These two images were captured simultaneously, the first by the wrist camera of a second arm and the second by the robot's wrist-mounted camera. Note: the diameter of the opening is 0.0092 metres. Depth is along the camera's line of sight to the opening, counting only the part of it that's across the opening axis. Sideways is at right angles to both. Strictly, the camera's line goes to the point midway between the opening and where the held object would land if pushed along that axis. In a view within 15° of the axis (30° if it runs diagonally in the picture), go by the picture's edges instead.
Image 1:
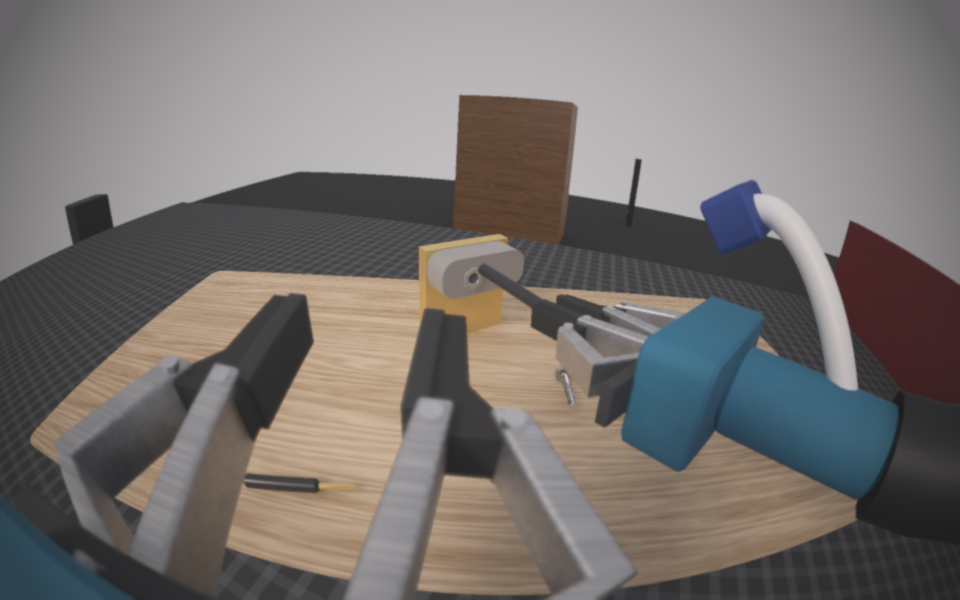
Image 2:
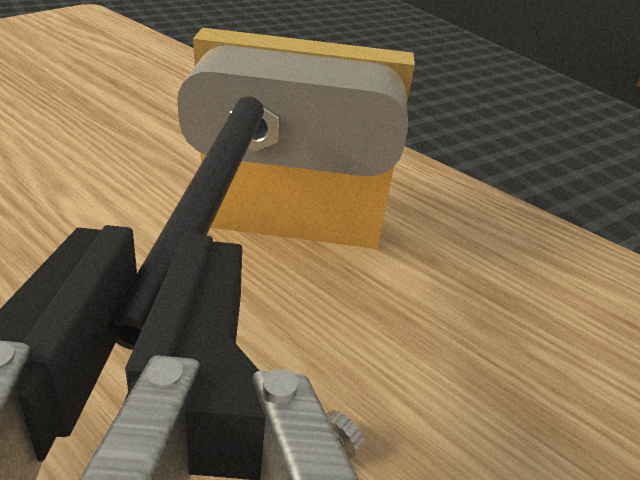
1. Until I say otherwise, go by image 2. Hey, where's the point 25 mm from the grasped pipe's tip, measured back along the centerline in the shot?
(228, 149)

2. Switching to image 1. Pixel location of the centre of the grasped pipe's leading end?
(483, 269)

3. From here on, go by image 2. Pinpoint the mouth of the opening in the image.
(254, 128)

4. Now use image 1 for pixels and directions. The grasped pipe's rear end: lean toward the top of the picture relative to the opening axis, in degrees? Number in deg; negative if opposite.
-1

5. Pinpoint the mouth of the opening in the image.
(473, 278)

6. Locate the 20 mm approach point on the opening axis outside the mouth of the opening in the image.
(488, 288)

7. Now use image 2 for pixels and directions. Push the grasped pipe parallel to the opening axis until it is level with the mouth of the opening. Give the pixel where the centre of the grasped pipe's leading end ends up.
(256, 95)

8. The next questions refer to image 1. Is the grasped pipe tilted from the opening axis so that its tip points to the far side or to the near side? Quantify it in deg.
Far side, 1 deg

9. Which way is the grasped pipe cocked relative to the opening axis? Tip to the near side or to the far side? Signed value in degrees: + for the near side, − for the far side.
-1

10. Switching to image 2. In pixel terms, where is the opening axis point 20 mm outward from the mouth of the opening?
(241, 158)

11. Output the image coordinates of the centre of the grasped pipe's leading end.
(249, 109)

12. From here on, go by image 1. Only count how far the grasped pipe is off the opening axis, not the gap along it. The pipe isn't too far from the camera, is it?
No, it isn't.

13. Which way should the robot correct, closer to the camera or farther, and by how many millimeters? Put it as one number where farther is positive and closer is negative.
+6 mm

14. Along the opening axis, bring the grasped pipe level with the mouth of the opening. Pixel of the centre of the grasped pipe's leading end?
(475, 264)

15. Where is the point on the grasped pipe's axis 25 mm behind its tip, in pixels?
(502, 281)
